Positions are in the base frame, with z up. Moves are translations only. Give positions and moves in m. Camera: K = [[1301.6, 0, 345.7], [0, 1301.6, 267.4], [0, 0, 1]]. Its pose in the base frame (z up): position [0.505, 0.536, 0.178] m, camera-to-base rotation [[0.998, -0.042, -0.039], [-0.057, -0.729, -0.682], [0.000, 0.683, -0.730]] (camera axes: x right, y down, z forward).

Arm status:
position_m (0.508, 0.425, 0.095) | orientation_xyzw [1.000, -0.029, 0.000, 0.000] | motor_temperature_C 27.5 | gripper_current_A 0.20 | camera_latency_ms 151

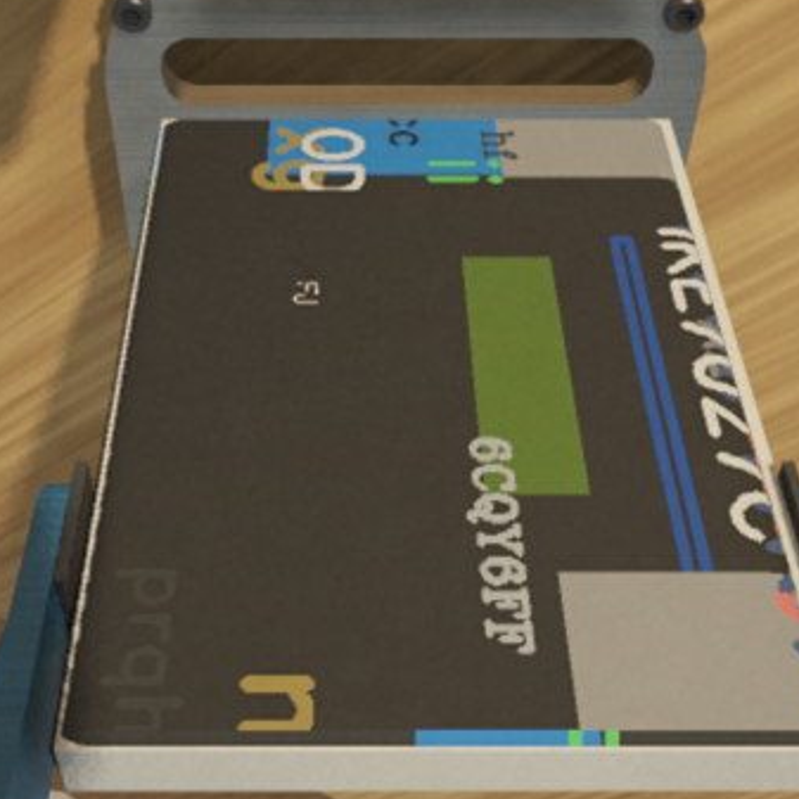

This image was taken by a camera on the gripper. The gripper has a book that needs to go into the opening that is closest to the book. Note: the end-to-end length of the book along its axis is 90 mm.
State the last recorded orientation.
[1.000, -0.029, 0.000, 0.000]
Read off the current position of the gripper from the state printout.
(0.508, 0.425, 0.095)
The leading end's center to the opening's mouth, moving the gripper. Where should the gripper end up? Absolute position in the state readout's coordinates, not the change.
(0.508, 0.425, 0.078)
